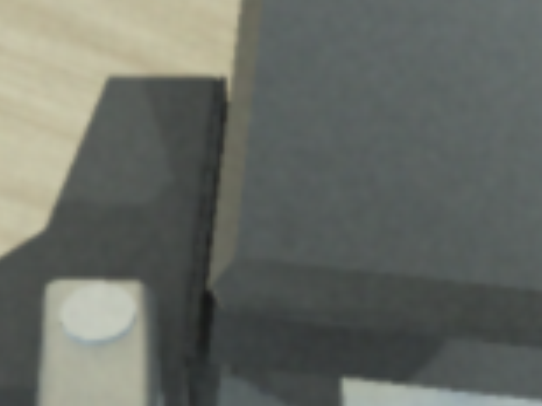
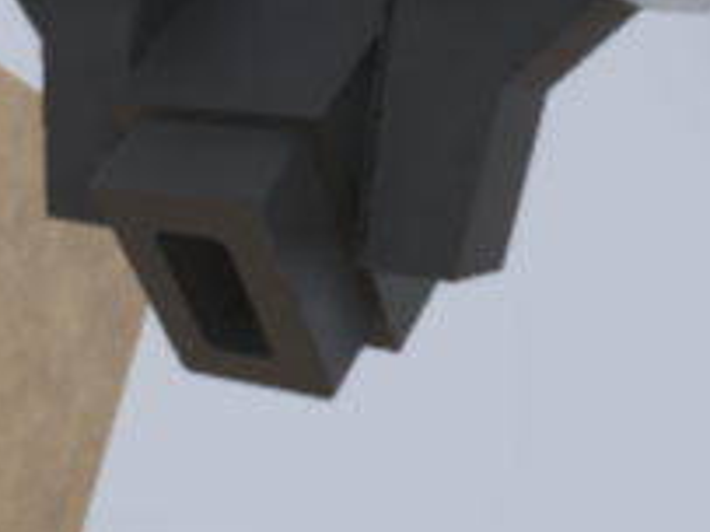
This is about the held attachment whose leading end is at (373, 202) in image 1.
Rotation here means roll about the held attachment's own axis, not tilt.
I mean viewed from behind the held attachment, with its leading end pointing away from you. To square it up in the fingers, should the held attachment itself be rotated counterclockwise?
Yes
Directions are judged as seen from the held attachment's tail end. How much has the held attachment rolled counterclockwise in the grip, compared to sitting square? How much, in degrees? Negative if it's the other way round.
-5
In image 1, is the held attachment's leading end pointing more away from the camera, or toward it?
Away
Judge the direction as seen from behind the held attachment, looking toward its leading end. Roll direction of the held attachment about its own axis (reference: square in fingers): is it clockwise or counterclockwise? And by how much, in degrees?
5° clockwise
